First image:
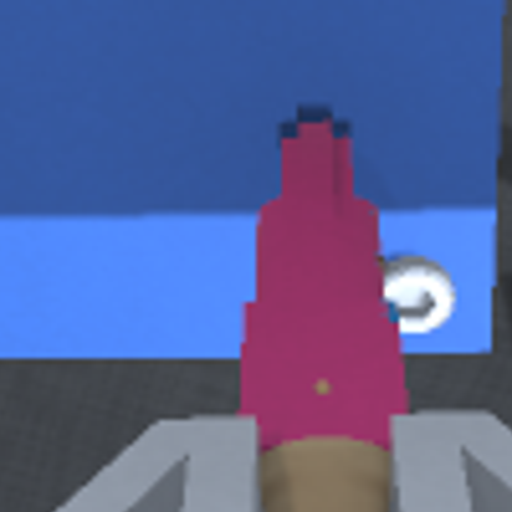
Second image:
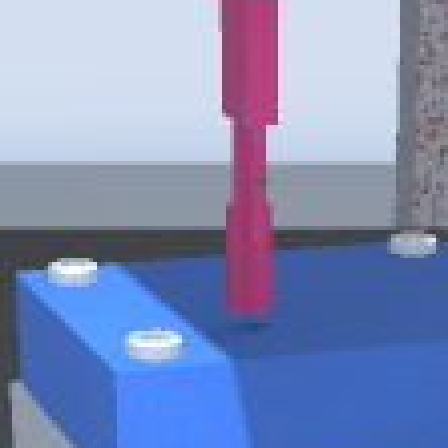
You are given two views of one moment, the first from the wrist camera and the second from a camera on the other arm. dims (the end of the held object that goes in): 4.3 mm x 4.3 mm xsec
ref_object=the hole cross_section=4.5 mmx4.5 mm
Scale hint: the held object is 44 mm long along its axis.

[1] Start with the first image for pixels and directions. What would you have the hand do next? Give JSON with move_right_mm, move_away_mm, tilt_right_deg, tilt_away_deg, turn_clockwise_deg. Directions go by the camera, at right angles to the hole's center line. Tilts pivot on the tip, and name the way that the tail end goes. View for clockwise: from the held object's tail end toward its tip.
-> {"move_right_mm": 0.0, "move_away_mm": 0.0, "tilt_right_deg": 0, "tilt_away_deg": 0, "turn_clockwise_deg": 0}
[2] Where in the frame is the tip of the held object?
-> [316, 150]
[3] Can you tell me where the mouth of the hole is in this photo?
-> [315, 136]
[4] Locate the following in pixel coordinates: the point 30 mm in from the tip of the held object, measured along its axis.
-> [324, 455]
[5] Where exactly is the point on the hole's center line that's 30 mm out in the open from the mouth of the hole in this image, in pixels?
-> [322, 433]
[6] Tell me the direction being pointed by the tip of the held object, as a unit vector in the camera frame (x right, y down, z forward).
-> [-0.07, -0.41, 0.91]
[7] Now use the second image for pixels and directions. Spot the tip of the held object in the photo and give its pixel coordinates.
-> [249, 309]
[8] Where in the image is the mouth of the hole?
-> [249, 326]
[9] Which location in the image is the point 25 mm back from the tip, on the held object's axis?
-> [248, 55]
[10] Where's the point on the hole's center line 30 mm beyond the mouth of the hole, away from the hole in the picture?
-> [248, 21]
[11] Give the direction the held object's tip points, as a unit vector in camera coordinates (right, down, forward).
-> [0.00, 0.90, 0.44]
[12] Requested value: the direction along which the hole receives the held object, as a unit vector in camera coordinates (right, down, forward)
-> [0.01, 0.90, 0.44]
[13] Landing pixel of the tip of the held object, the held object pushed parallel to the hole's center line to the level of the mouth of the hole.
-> [250, 326]
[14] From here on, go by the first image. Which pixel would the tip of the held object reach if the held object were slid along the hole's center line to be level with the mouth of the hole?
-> [315, 136]
